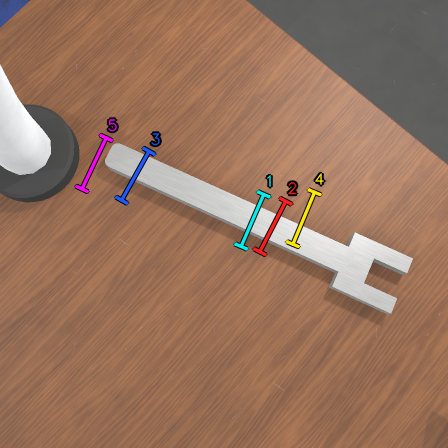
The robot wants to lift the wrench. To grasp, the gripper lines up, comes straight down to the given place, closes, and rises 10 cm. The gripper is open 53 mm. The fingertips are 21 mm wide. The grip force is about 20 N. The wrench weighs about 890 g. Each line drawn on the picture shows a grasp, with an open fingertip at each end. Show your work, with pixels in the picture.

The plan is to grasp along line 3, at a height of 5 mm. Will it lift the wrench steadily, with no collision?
Open fingertips: (121, 200) and (148, 151)
Way in: clear.
The fingers overlap it by 9 mm from their tips.
Width at the pads: 25 mm
Once gripped, the pads press on it head-on.
Weight: about 890 g
Center of mass: (264, 225), 128 mm horizontally from the middle of where it's gripped
That's more twist than the pads can resist.
Answer: No.
